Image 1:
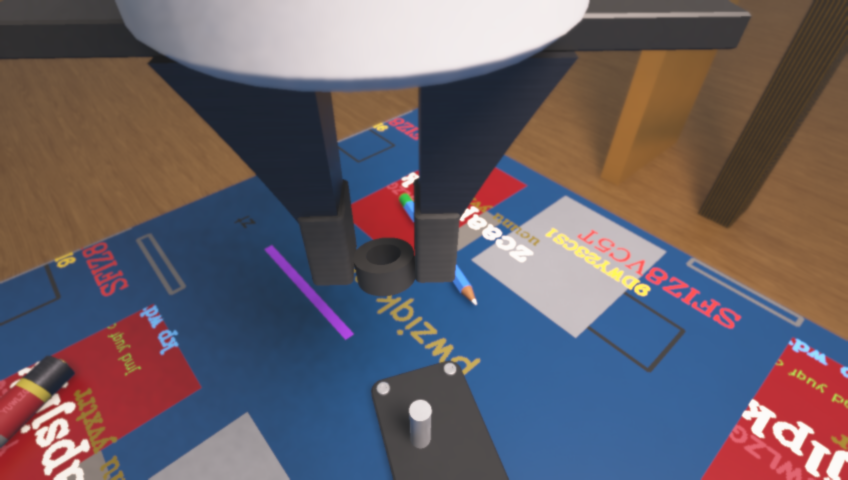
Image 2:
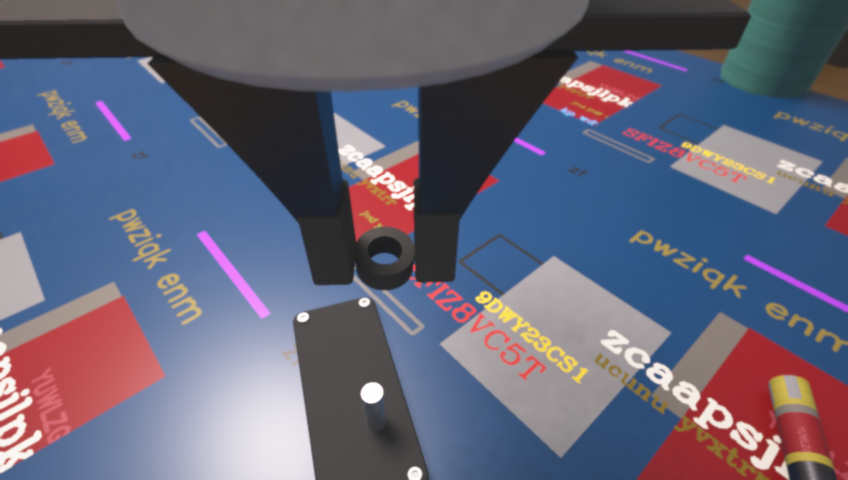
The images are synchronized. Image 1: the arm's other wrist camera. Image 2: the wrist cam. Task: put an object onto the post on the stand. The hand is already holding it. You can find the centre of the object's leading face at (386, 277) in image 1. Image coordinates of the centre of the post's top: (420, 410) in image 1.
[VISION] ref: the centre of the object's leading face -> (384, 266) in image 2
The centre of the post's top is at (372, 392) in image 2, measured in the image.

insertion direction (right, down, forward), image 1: [0.00, 0.73, 0.69]
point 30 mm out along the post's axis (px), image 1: (420, 366)
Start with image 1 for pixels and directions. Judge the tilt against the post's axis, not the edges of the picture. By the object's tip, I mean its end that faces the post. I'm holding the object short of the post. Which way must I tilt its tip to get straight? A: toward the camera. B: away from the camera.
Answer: B
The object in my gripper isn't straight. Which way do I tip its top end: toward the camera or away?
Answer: Toward the camera.
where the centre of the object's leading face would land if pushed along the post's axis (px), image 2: (394, 396)
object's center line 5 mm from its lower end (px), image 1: (384, 262)
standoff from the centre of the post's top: 71.6 mm
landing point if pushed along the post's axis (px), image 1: (396, 406)
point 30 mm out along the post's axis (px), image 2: (365, 348)
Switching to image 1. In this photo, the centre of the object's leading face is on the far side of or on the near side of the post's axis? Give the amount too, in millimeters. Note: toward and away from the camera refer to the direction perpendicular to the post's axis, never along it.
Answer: far side, 2.0 mm
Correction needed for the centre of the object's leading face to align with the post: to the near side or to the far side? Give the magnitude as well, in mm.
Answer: near side, 2.0 mm
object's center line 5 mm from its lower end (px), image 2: (384, 255)
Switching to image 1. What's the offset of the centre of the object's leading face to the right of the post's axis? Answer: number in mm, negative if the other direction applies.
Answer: -8.7
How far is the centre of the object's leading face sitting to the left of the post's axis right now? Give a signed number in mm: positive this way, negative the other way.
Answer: +8.7
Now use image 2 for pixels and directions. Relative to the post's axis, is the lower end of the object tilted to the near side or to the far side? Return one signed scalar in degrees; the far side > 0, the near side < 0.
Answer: +10
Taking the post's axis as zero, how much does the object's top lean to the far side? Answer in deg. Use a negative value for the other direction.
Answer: -10
